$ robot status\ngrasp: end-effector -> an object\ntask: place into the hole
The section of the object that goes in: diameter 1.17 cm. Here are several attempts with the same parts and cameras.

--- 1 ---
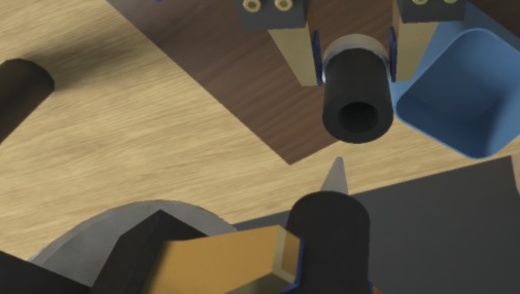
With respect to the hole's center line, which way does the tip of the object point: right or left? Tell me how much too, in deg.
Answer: Right, 5°

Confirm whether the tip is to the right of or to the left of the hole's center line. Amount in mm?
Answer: Left, 6.0 mm

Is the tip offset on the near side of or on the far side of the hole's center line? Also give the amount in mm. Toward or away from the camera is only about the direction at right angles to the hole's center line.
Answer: Far side, 13.4 mm
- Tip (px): [339, 159]

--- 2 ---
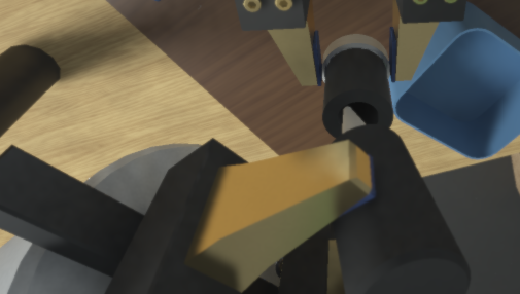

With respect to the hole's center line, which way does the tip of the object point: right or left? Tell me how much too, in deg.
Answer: Left, 11°

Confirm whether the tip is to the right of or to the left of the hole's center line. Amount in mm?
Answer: Left, 3.2 mm

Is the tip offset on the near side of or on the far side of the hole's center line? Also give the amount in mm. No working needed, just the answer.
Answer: Near side, 3.7 mm
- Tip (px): [347, 109]

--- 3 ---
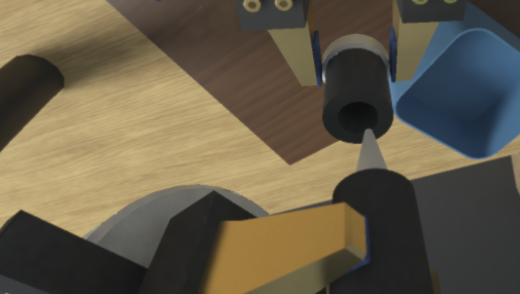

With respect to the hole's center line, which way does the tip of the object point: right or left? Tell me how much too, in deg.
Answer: 0°

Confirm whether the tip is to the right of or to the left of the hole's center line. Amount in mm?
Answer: Right, 2.9 mm

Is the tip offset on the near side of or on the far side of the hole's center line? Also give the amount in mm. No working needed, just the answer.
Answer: Far side, 3.6 mm
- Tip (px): [368, 131]

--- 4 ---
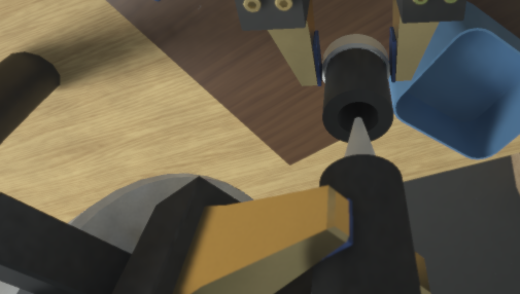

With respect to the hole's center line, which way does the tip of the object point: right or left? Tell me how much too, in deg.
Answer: 0°

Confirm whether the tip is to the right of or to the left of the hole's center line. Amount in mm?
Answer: 0.0 mm

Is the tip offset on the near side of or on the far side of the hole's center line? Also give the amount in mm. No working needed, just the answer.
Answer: 0.0 mm
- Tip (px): [358, 120]

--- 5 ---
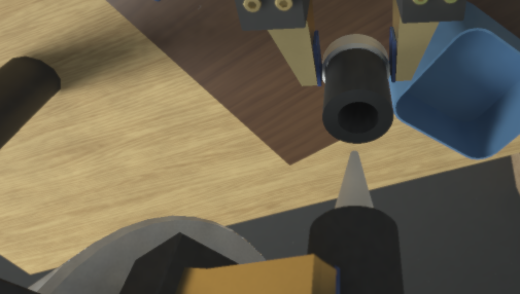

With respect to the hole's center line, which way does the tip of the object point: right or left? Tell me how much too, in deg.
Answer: Right, 2°

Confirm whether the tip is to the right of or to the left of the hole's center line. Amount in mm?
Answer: Left, 1.5 mm

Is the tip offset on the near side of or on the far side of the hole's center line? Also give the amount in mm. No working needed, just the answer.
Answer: Far side, 4.1 mm
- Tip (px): [354, 153]

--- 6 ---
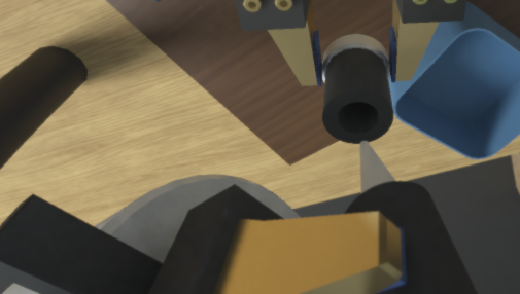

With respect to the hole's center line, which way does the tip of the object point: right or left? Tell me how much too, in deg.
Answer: Left, 11°

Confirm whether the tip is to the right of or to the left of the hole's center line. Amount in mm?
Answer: Right, 1.3 mm

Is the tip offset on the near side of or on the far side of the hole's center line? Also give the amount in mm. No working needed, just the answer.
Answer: Near side, 1.0 mm
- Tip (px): [363, 143]

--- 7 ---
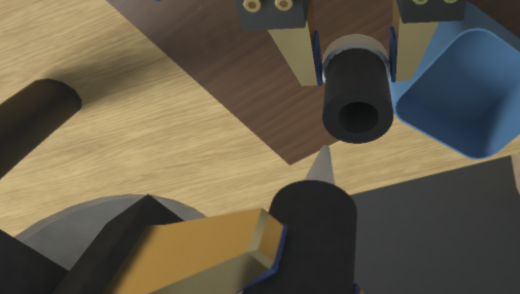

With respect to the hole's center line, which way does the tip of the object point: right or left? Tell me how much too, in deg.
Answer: Right, 4°

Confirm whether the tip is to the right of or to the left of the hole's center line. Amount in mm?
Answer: Left, 9.6 mm

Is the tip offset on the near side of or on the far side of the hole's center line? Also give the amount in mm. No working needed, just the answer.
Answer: Far side, 5.6 mm
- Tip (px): [325, 148]

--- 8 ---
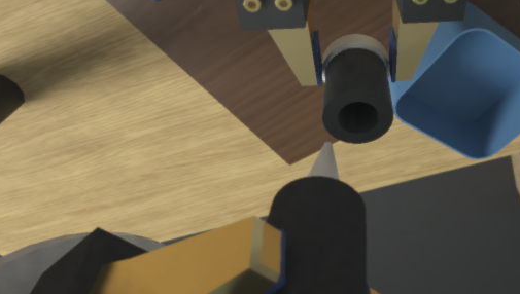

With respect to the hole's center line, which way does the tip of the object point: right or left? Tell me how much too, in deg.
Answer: Right, 3°

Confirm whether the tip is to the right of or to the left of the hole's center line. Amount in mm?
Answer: Left, 8.7 mm

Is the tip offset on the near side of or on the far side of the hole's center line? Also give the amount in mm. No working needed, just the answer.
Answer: Near side, 0.4 mm
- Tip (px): [328, 145]
